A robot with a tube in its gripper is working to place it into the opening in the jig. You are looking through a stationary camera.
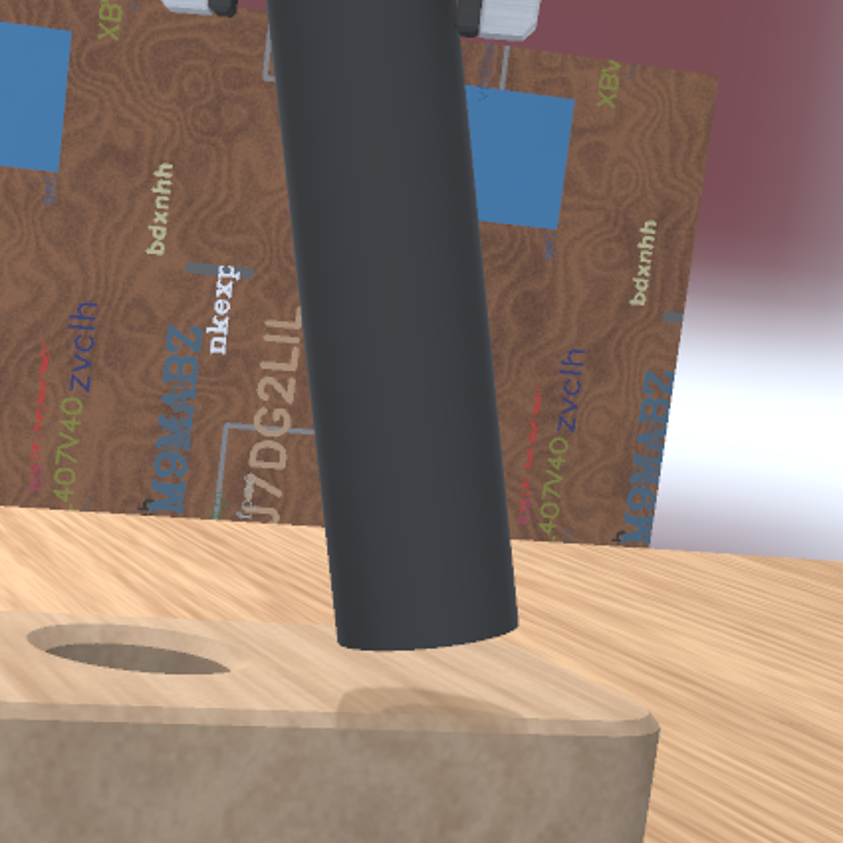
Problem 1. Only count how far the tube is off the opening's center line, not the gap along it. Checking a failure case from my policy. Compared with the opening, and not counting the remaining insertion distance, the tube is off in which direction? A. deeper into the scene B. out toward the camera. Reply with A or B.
B

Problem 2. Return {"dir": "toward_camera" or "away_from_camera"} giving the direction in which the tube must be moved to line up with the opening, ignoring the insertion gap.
{"dir": "away_from_camera"}

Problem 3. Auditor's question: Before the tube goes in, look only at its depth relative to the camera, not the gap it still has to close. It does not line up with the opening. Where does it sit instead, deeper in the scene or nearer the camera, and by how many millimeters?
Nearer the camera, 12 mm

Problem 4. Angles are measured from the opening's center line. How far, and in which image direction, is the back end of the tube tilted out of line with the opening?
13° to the left

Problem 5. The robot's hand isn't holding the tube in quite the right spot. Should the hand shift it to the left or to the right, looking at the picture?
It should shift it to the left.

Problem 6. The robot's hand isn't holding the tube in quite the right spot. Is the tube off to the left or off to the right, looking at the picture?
It's off to the right.

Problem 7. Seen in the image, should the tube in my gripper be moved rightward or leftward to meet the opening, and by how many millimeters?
Leftward, 32 mm
